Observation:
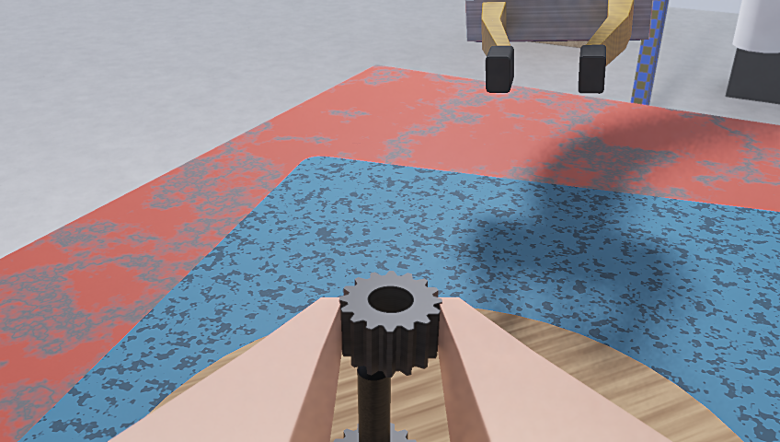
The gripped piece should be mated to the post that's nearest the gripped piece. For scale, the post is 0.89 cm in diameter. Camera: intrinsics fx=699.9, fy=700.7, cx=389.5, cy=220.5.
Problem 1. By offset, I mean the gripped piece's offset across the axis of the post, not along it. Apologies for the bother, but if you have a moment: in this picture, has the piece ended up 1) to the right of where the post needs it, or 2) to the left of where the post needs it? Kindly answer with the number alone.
1

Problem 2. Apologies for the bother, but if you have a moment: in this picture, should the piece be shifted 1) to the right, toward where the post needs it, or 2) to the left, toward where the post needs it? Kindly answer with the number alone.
2

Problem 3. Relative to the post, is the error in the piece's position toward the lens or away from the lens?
Away from the lens

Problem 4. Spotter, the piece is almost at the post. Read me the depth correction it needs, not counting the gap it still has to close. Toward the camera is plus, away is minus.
+2 mm

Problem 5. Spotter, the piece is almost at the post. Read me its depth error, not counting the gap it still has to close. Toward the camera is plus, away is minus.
-2 mm
